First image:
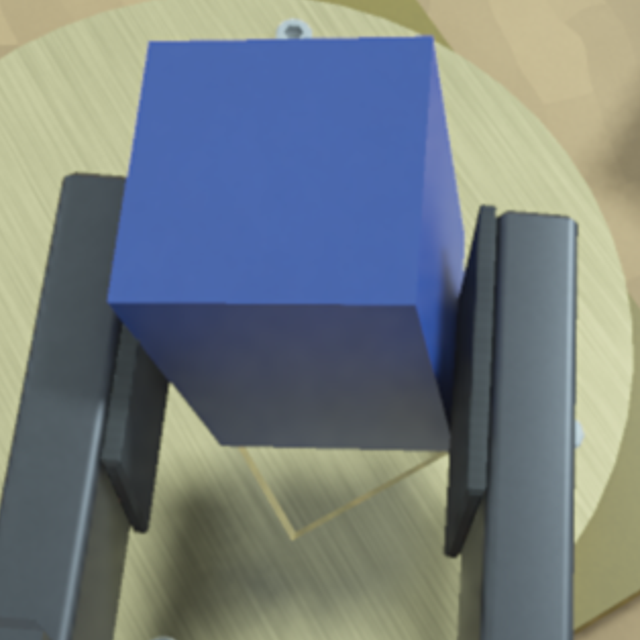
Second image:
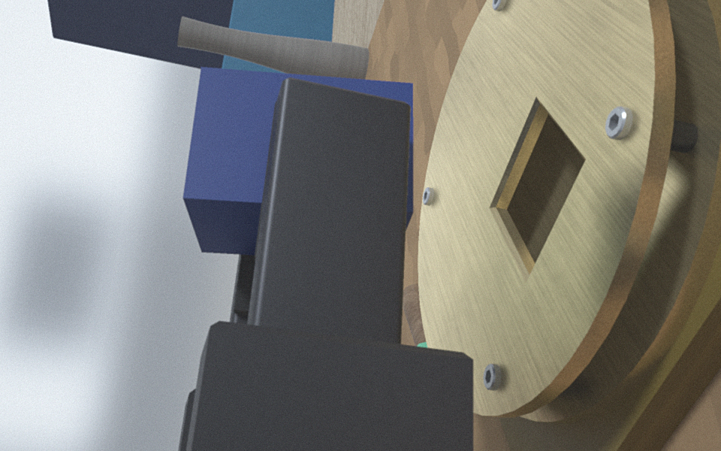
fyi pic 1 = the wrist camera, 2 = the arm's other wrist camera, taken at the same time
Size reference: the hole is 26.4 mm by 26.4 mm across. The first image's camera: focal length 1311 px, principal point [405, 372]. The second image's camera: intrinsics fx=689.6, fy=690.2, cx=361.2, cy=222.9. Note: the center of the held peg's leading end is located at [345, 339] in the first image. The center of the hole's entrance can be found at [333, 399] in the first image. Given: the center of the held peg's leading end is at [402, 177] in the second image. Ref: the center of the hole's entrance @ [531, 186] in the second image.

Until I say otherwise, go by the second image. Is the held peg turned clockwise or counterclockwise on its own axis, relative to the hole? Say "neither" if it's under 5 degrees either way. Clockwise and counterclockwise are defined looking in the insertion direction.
Clockwise

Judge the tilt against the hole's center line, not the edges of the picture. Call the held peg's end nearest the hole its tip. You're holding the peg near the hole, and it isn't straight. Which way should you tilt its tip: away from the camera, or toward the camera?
away

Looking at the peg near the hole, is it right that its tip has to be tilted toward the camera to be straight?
No

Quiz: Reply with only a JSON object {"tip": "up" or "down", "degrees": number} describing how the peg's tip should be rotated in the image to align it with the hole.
{"tip": "down", "degrees": 7}

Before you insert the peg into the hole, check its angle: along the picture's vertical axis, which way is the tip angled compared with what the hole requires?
Up

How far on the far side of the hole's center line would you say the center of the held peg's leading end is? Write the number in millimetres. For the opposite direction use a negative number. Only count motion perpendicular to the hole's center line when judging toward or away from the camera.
-3.1

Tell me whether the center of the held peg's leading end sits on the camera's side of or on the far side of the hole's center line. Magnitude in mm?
Camera's side, 3.1 mm

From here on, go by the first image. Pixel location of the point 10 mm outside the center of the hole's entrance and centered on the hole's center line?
[334, 369]

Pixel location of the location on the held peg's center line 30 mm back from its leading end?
[293, 211]

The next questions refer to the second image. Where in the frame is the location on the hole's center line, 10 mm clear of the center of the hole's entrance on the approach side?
[486, 178]

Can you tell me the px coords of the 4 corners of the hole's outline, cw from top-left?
[535, 102], [581, 161], [526, 276], [491, 206]

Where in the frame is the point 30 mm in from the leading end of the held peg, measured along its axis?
[245, 167]

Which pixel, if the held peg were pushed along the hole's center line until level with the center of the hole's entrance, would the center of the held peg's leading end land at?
[534, 202]

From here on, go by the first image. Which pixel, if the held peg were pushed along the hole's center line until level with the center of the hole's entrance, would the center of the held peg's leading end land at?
[340, 428]
